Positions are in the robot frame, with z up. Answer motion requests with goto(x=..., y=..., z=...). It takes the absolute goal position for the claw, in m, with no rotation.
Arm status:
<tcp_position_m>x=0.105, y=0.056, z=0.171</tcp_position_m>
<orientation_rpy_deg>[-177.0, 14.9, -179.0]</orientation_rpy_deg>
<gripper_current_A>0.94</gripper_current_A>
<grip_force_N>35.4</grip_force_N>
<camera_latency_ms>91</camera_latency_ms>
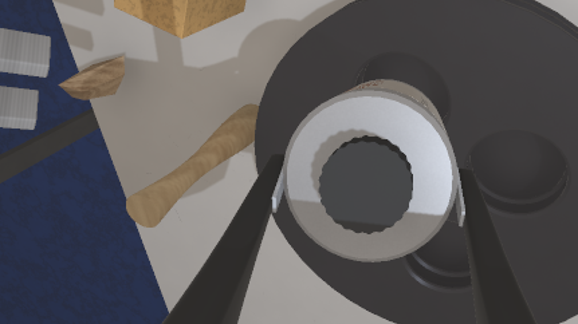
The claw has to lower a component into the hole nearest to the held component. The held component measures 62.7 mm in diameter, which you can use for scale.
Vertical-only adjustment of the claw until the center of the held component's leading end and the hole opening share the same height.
goto(x=0.105, y=0.056, z=0.102)

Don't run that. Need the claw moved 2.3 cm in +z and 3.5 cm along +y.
goto(x=0.105, y=0.091, z=0.194)
